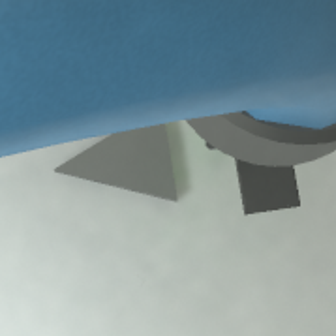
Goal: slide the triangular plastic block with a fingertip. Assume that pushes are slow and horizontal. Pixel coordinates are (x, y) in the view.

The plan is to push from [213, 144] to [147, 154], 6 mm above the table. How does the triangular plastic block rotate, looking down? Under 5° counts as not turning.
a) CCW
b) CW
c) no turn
c
